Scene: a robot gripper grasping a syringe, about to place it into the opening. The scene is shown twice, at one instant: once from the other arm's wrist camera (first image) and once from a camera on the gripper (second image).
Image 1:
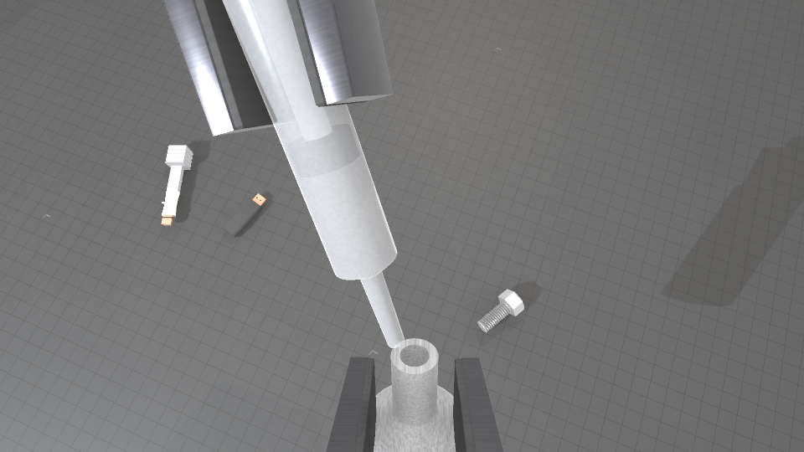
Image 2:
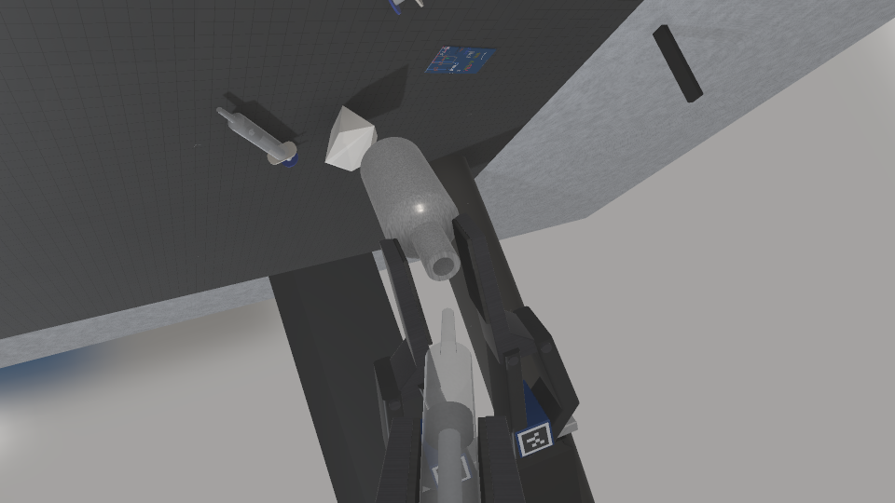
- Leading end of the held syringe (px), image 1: (396, 342)
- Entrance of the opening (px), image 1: (414, 355)
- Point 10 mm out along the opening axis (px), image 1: (414, 327)
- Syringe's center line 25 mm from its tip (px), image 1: (362, 252)
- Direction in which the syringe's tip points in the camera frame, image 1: [0.29, 0.87, 0.39]
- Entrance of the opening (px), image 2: (443, 266)
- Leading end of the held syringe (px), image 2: (448, 312)
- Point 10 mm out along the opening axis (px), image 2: (452, 283)
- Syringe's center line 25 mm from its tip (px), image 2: (448, 363)
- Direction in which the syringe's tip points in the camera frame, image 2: [-0.01, -0.53, 0.85]
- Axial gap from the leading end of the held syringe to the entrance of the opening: 13.7 mm
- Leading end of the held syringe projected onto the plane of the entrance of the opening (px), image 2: (436, 288)
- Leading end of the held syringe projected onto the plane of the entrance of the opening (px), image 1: (397, 381)
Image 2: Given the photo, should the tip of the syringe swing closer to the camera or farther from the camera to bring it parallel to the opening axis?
Closer
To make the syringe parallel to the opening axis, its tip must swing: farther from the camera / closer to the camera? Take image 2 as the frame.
Closer
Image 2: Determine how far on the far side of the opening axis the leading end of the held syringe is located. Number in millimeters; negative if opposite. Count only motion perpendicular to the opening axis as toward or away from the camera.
8.1
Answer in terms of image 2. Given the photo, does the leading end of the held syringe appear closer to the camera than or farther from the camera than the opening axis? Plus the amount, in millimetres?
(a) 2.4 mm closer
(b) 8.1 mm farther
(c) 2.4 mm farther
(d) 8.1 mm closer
b
